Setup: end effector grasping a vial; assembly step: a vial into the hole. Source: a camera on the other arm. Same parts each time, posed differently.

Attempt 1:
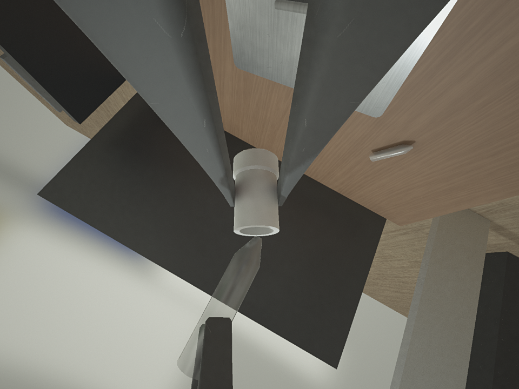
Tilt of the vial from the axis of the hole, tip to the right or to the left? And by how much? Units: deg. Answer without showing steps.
right, 28°
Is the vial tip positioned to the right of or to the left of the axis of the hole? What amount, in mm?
right, 1 mm

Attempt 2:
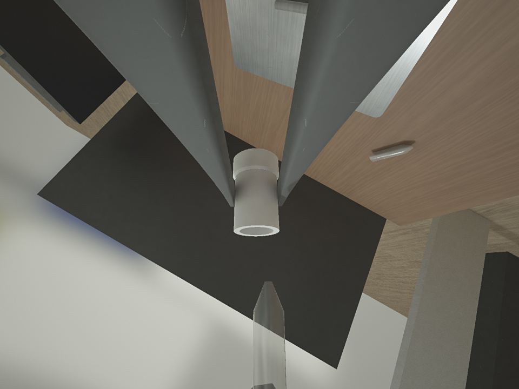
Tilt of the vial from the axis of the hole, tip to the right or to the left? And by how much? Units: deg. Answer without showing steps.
right, 1°
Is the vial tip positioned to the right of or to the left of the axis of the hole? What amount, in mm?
right, 6 mm

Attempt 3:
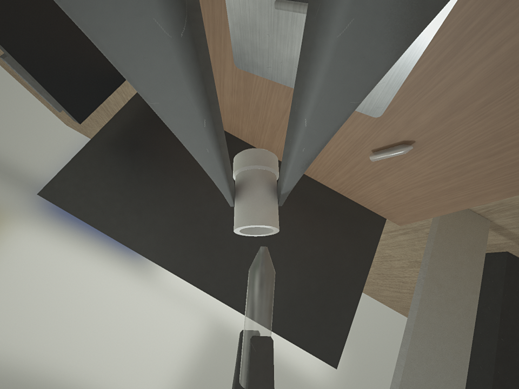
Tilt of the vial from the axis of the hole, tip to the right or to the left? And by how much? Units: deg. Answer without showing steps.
right, 6°
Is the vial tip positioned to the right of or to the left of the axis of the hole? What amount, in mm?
right, 4 mm

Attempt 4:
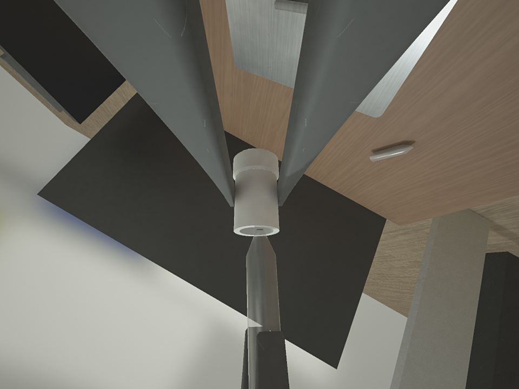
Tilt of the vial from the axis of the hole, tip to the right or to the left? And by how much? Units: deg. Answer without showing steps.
left, 1°
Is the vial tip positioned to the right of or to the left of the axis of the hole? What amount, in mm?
right, 2 mm

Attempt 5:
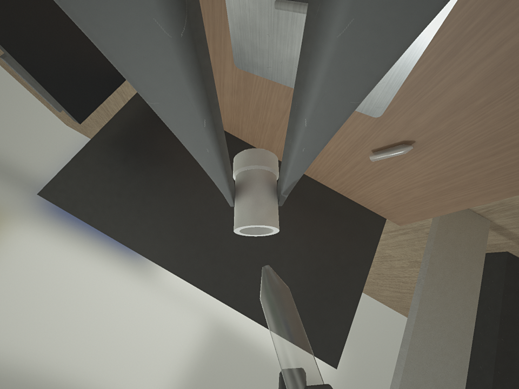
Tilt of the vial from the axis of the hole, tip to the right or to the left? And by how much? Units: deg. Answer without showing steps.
left, 17°
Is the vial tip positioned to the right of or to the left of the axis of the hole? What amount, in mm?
right, 5 mm

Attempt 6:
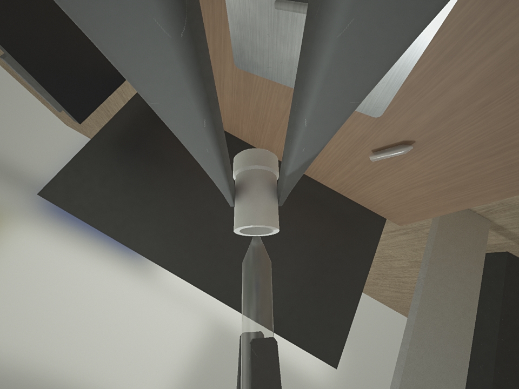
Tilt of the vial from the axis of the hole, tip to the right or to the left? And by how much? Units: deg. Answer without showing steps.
0°
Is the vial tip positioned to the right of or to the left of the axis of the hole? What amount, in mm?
0 mm

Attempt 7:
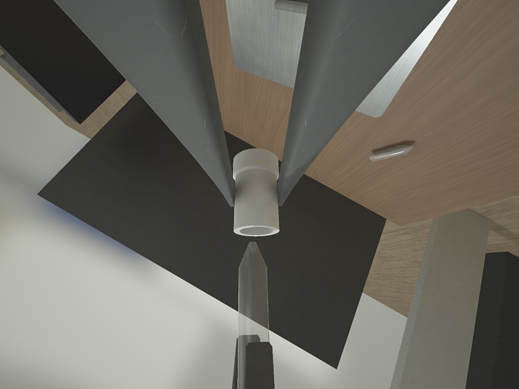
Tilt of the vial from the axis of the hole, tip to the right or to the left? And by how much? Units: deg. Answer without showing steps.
0°
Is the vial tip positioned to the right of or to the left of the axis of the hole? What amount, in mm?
left, 2 mm

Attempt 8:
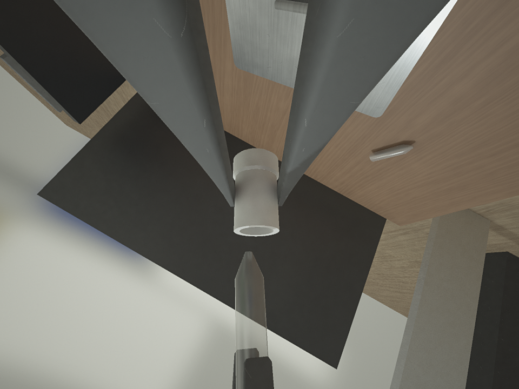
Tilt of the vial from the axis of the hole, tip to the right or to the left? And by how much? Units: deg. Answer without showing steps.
left, 2°
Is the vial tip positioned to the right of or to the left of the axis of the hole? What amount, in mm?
left, 5 mm
